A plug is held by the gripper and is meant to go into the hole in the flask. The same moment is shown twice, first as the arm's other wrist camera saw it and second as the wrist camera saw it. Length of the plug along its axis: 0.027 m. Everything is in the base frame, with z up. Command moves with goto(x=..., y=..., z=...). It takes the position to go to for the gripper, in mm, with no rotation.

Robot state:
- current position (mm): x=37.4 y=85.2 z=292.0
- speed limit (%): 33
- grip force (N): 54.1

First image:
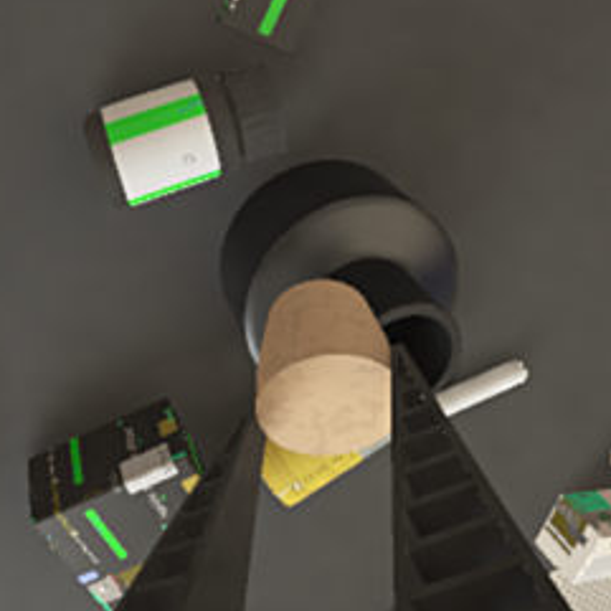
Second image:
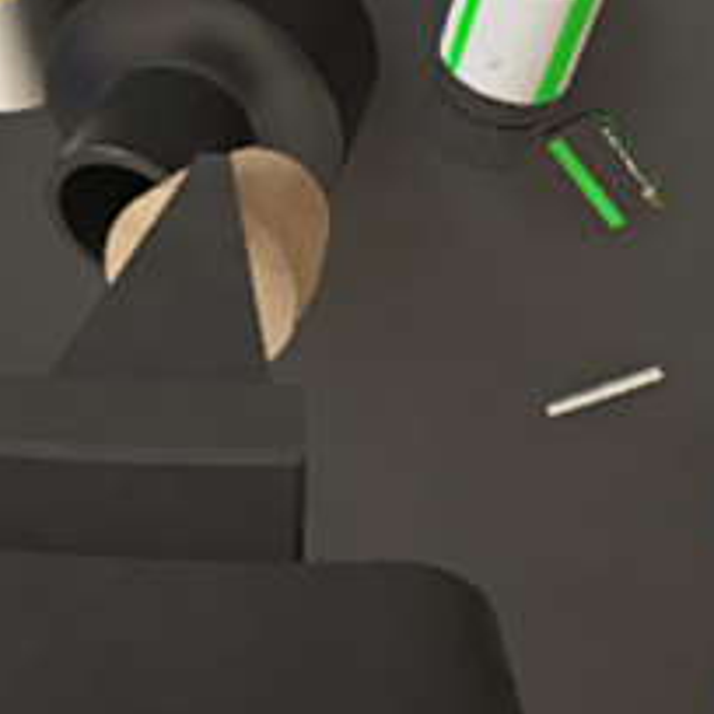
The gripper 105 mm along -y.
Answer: goto(x=37.4, y=-19.8, z=292.0)
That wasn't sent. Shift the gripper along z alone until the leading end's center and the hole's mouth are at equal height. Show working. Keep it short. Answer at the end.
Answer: Now at x=37.4 y=85.2 z=292.0
Move by x=0.0 y=0.0 z=-5.8
x: 37.4 + 0.0 = 37.4
y: 85.2 + 0.0 = 85.2
z: 292.0 - 5.8 = 286.2
Answer: goto(x=37.4, y=85.2, z=286.2)
